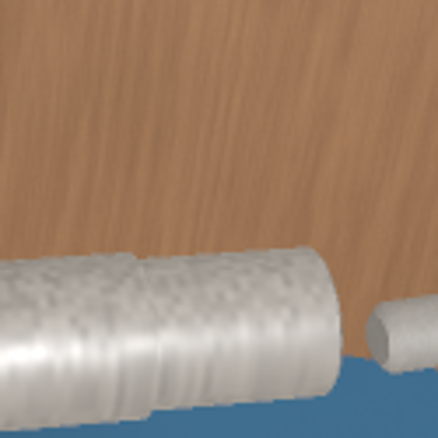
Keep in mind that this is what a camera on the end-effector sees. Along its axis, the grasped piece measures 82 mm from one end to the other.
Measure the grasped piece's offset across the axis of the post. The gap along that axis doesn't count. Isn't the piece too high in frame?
Yes

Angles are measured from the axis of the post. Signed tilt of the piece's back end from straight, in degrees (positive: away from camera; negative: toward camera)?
+3°
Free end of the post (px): [377, 339]
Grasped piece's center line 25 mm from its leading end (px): [38, 342]
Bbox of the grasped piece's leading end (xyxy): [289, 247, 344, 395]
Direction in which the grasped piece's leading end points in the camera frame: [0.98, -0.05, 0.17]
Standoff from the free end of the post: 5.4 mm
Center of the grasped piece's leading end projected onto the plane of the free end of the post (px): [371, 312]
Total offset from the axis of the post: 2.4 mm
